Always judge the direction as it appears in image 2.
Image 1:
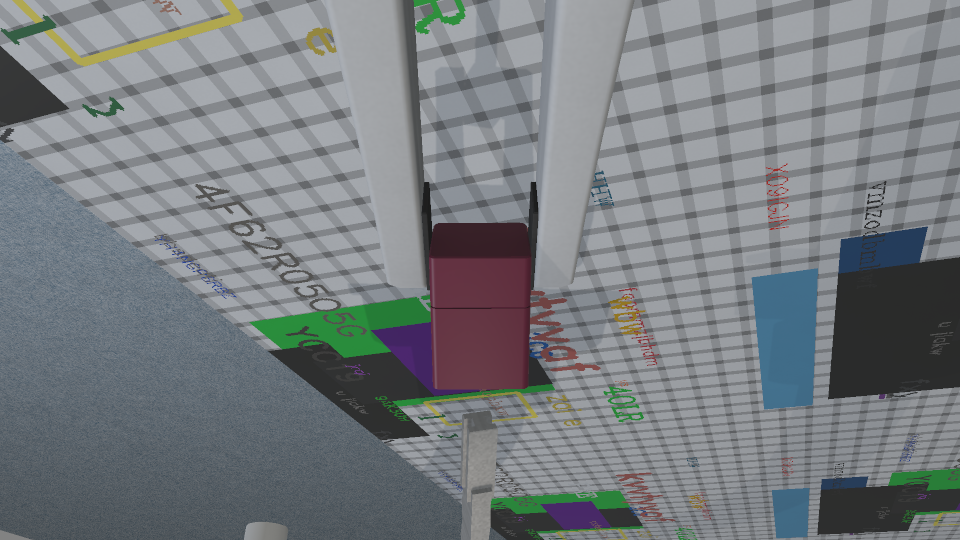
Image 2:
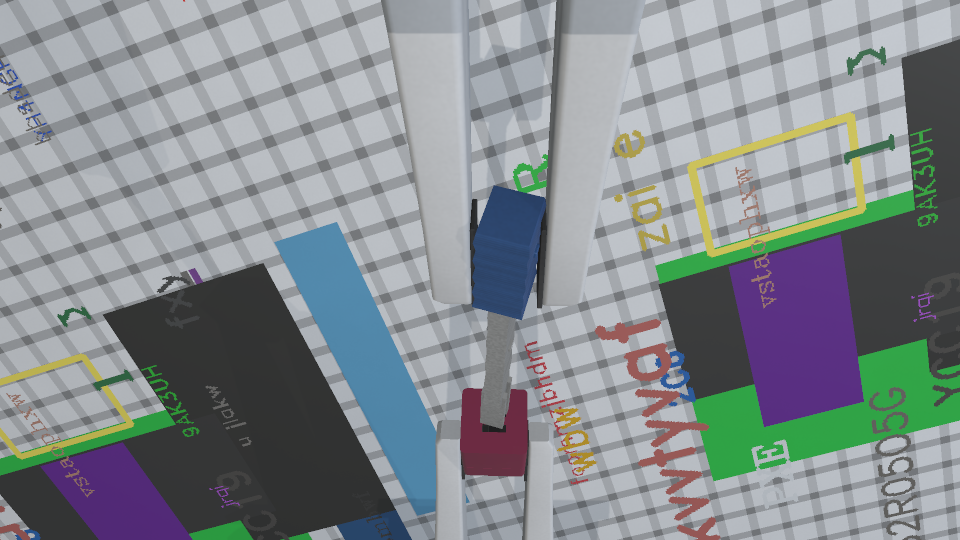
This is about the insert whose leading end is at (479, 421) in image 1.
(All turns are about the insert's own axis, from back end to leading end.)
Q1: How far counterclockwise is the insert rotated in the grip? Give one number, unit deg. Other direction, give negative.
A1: -15
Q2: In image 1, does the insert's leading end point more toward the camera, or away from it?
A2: toward
